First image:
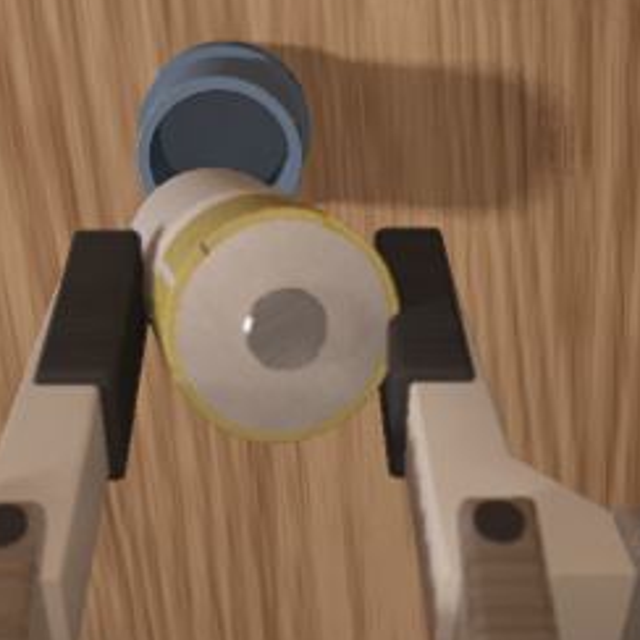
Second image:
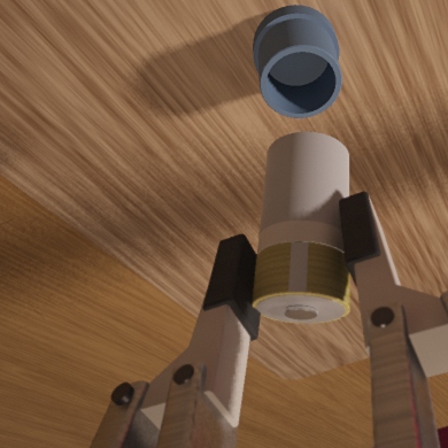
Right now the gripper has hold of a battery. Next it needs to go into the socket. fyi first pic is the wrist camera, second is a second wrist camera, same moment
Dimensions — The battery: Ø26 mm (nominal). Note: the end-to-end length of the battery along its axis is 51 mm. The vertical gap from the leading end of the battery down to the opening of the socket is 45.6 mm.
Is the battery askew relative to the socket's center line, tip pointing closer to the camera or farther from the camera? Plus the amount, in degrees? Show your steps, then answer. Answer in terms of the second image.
If it were straight, the battery would be seen about 40° from end-on
It's seen about 54° from end-on
Its tail end leans 54 - 40 = 14° farther from the camera, so its tip points closer to the camera
Final answer: 14 degrees closer
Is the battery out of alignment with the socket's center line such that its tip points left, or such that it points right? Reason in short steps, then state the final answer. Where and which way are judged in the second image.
Tip at [308, 156]
50 mm back along its center line: [300, 310]
If it were straight, that would be at [328, 288]
The difference has a component of 32.0 px left
At about 3.93 px/mm, that's 32.0 / 3.93 = 8.1 mm
Its tail end leans asin(8.1 / 50) = 9° that way, so its tip points right
Final answer: Right
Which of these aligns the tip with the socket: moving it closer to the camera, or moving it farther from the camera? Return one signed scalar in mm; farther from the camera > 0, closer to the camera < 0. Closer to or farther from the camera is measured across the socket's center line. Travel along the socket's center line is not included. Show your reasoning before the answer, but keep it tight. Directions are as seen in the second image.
The second image: tip at [308, 156], socket at [301, 84]
The first image: tip at [212, 252], socket at [219, 159]
Let g be the gap along the axis, d the offset away from the second image's camera, and s the offset to the right in the second image
s ≈ -1.6 mm
In the second image it looks 22.3 mm out along the axis: 0.53 g + 0.85 d + 0.01 s = 22.3
In the first image it looks 14.1 mm out along the axis: 0.26 g - 0.96 d - 0.05 s = 14.1
Solving: g = 45.7 mm, d = -2.2 mm
Final answer: 2.2
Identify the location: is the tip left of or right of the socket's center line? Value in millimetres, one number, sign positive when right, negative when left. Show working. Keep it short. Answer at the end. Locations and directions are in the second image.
Tip at [308, 156], socket at [301, 84]
Gap along the axis ≈ 45.6 mm
Pushed straight in, it lands at [296, 80]
Its miss has a component of 4.2 px left
Scale that way ≈ 2.6 px/mm
Offset = 4.2 / 2.6 = 1.6 mm
Final answer: -1.6
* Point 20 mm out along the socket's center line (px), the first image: [214, 189]
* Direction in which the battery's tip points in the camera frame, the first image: [-0.22, -0.12, 0.97]
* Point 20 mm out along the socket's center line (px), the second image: [306, 114]
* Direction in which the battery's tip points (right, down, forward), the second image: [0.04, -0.86, 0.50]
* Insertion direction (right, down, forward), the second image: [-0.10, -0.71, 0.69]
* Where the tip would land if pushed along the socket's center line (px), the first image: [225, 171]
